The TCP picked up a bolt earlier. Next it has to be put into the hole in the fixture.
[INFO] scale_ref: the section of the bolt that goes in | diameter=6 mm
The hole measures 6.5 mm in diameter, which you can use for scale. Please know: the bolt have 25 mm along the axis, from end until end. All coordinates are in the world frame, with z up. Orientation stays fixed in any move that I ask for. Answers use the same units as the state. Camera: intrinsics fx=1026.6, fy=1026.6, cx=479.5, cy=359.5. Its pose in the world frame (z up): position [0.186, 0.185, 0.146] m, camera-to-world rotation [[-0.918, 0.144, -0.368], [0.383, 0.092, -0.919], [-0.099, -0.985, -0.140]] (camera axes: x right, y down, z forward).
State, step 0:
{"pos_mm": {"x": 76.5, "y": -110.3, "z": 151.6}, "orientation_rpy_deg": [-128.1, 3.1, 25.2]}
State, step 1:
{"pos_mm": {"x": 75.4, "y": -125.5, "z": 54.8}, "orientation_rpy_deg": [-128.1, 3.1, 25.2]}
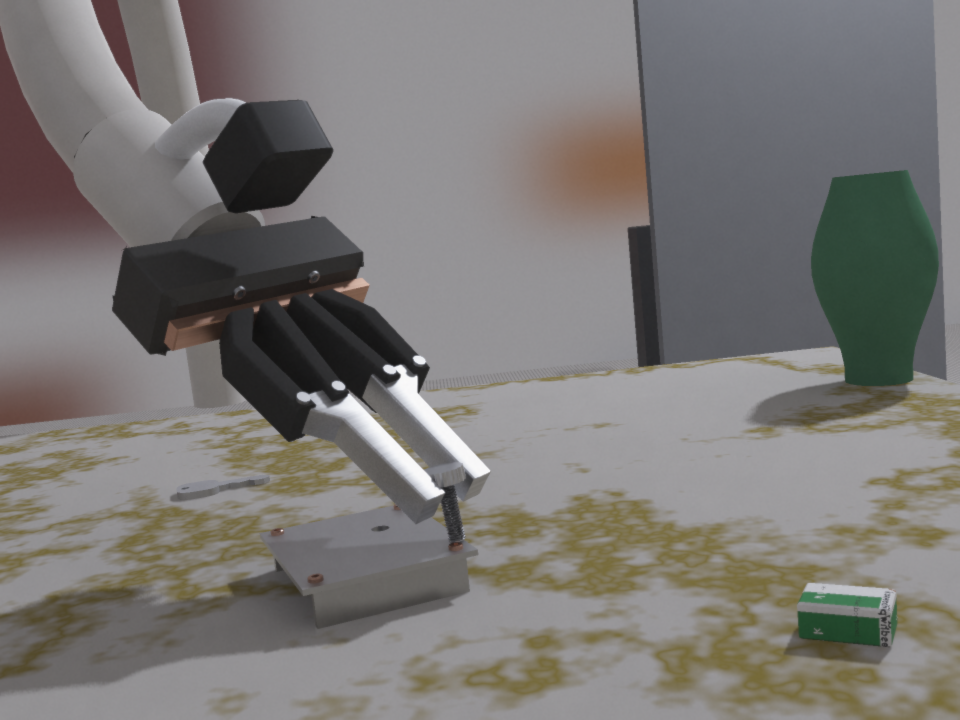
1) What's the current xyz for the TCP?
{"x": 75.4, "y": -125.5, "z": 54.8}

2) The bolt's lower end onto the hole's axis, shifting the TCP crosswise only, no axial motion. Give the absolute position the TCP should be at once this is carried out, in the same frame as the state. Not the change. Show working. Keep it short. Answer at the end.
Now at {"x": 75.4, "y": -125.5, "z": 54.8}
Move by {"x": 17.2, "y": -31.7, "z": 0.0}
x: 75.4 + 17.2 = 92.6
y: -125.5 - 31.7 = -157.2
z: 54.8 + 0.0 = 54.8
Answer: {"x": 92.6, "y": -157.2, "z": 54.8}

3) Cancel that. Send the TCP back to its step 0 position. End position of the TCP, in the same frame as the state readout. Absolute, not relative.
{"x": 76.5, "y": -110.3, "z": 151.6}
